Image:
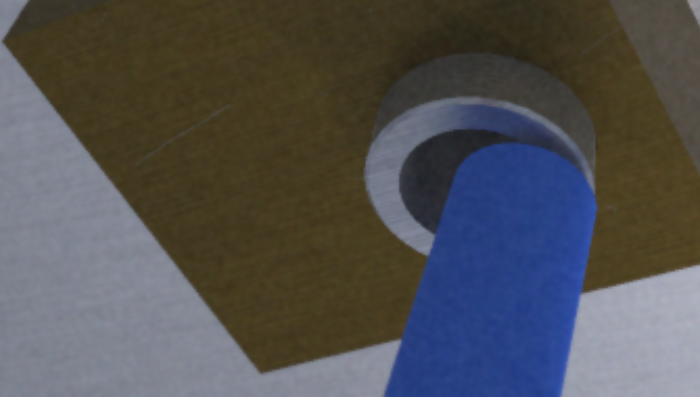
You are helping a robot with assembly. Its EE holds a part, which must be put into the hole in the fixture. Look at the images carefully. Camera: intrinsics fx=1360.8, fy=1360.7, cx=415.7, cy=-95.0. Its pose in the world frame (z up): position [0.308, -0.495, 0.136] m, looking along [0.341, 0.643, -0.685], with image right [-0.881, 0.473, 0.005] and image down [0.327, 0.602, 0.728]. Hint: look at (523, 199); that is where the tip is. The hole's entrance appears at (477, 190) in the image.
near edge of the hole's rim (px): (483, 129)
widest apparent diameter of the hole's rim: 160 px
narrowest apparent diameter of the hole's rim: 117 px
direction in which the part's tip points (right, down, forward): [0.24, -0.51, 0.83]
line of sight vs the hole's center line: 44°
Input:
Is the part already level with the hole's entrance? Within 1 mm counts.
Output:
yes
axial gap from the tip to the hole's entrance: 0.0008 m
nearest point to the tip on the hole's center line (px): (476, 197)
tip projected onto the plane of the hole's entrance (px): (524, 192)
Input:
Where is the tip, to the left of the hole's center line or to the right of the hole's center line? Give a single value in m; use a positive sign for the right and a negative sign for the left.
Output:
0.0039
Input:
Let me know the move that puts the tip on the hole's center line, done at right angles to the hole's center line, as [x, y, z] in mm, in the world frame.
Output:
[3.6, -1.5, -0.5]
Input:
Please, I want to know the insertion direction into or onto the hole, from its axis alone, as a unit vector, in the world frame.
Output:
[0.00, 0.29, -0.96]
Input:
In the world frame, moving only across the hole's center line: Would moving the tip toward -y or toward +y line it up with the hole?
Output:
-y
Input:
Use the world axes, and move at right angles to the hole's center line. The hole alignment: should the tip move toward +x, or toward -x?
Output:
+x
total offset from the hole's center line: 0.0040 m
